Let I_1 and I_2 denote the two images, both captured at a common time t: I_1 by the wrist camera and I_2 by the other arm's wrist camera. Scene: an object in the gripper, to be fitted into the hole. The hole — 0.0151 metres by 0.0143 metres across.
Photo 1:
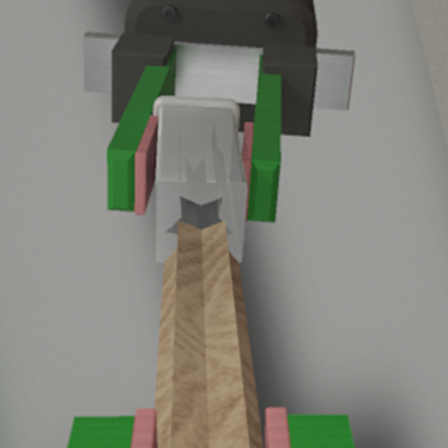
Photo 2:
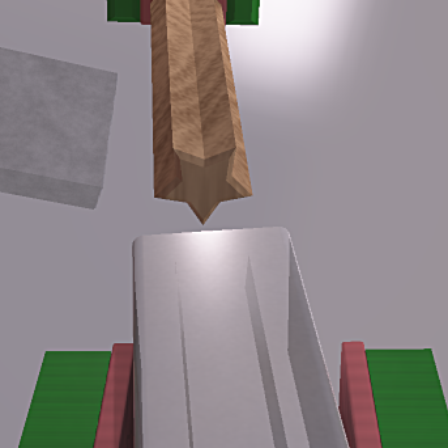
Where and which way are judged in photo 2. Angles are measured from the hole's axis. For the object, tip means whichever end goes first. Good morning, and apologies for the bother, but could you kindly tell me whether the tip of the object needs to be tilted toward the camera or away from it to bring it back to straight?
Toward

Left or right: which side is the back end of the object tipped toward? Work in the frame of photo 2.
Right

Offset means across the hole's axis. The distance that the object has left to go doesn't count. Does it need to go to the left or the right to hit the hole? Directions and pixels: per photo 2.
left

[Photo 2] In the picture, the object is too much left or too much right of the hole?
Too much right

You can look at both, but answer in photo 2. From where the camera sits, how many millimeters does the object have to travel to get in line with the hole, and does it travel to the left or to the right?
0.9 mm, to the left

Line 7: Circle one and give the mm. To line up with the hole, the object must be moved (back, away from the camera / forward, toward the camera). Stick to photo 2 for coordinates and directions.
Back, away from the camera, 4.8 mm

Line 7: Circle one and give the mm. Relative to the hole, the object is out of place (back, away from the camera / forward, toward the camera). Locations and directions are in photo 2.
Forward, toward the camera, 4.8 mm
